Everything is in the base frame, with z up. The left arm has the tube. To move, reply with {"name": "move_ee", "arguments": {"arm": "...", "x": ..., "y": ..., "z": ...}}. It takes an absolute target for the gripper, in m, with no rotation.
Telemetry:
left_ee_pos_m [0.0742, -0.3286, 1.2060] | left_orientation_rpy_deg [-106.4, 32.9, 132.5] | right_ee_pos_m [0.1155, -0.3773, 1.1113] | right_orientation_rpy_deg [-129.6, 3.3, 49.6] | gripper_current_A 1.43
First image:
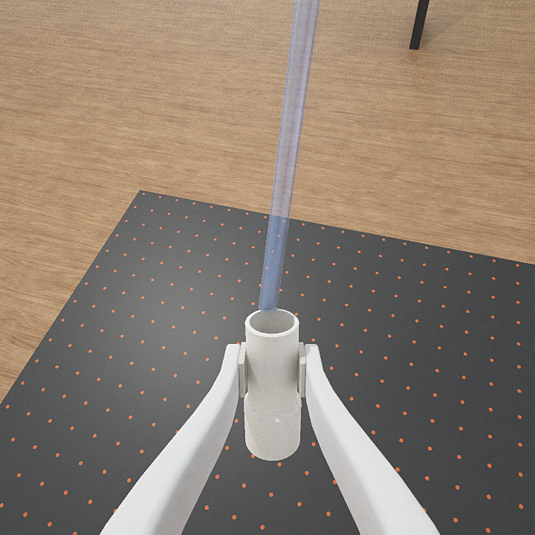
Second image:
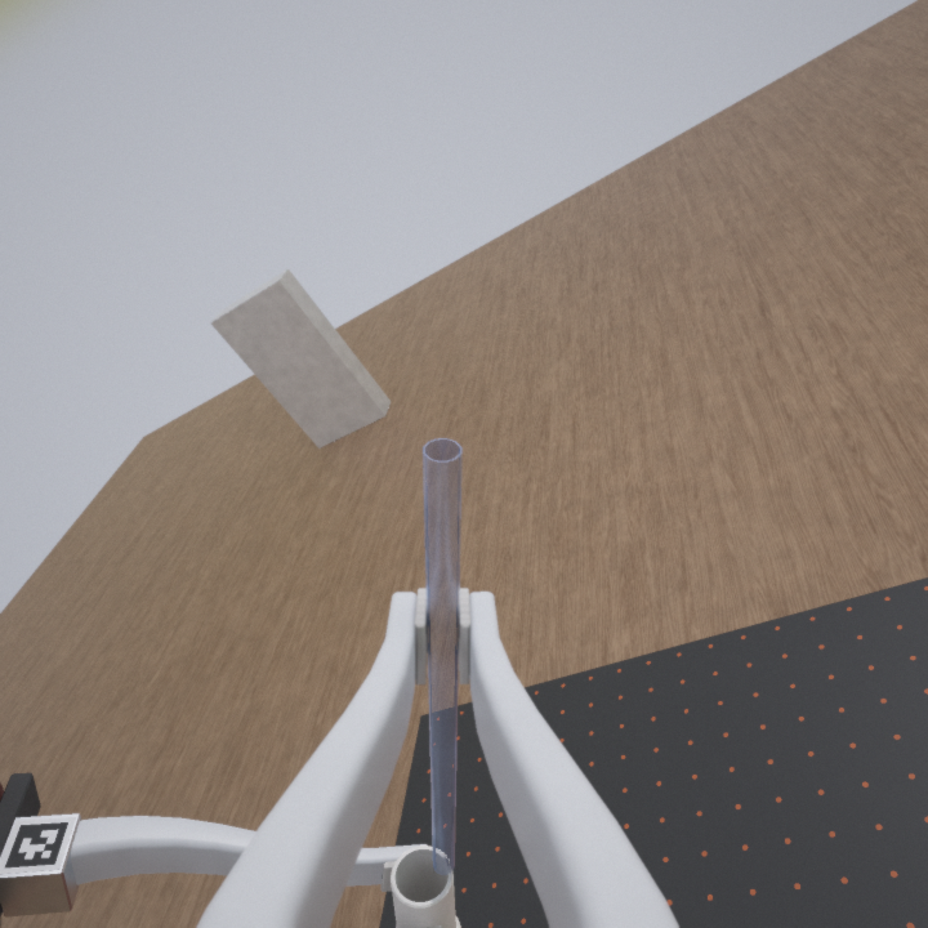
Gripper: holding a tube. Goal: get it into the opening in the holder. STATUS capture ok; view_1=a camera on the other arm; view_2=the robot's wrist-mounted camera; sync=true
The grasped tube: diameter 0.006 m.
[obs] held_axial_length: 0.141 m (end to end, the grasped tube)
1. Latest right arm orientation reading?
[-129.6, 3.3, 49.6]
